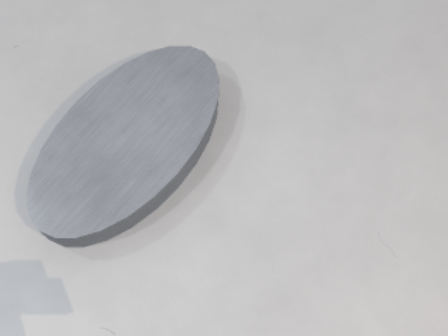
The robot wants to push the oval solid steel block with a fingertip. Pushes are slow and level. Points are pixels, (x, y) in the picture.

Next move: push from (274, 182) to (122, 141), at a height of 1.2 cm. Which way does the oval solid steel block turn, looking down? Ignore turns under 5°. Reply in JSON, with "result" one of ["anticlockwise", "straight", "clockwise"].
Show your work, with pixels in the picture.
In the picture, it goes mostly left.
The center of mass is at (128, 144).
The push's line passes through the center of mass.
Pushing left, through the center of mass, slides it with almost no turn.
Answer: {"result": "straight"}
